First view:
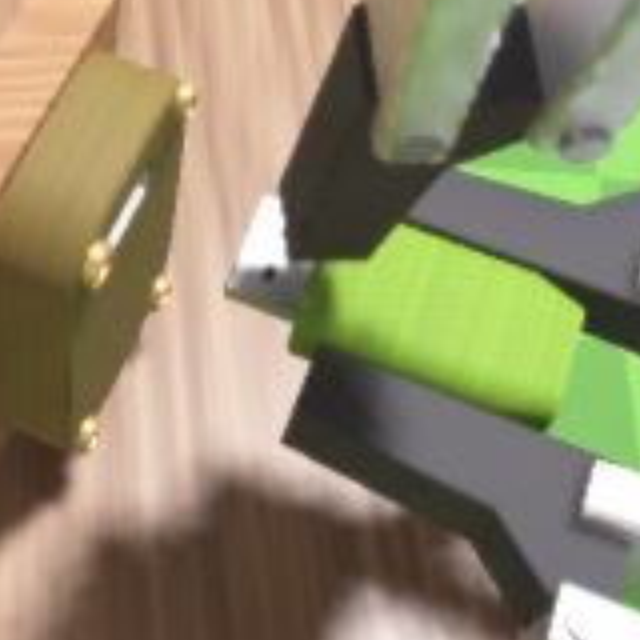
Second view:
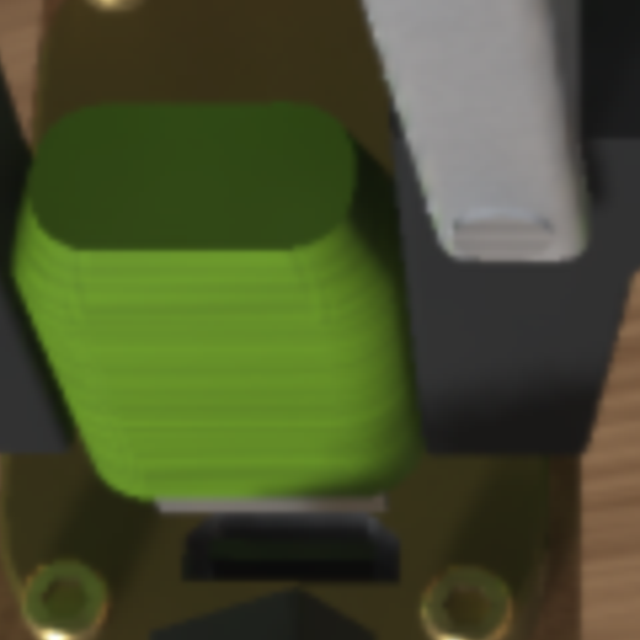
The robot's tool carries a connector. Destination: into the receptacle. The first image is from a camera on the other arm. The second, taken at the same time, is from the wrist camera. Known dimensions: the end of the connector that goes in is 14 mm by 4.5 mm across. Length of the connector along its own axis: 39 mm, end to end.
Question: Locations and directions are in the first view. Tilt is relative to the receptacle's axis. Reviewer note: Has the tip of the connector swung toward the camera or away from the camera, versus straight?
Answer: The tip has swung 3° toward the camera.

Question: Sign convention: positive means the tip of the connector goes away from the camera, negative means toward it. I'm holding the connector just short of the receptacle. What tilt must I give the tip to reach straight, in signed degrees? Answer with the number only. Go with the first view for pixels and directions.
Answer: 3
